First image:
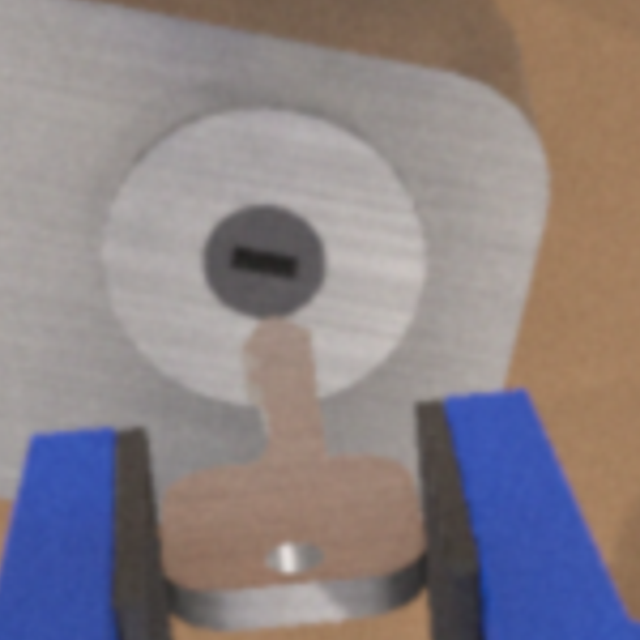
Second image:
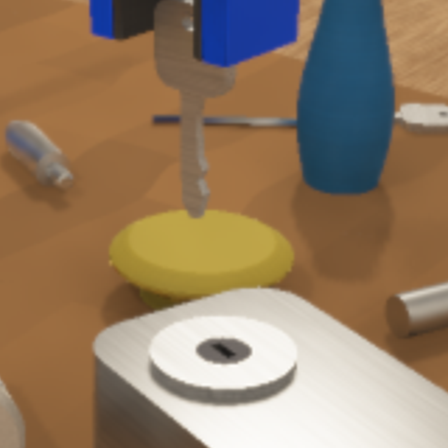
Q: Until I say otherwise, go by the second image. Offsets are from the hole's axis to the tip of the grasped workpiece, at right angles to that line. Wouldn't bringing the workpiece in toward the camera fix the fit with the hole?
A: No
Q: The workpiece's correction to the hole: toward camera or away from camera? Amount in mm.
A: Away from camera, 4.8 mm.
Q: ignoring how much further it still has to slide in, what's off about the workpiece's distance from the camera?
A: it's too close
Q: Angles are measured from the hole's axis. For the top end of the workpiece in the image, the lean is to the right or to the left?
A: left
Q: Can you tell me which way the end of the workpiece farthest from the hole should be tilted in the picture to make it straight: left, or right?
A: Right
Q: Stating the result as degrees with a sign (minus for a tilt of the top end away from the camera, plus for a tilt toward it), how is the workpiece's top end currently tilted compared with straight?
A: -2°
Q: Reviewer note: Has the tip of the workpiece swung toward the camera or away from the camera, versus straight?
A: The tip has swung 2° toward the camera.
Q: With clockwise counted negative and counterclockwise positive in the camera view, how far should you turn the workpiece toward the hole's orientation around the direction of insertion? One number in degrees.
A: -15°
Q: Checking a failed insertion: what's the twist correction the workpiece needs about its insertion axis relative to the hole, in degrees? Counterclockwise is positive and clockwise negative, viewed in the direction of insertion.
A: -15°
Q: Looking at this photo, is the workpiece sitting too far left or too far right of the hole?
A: It's sitting too far left.
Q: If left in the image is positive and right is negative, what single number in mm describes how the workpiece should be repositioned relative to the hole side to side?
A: -6.6 mm
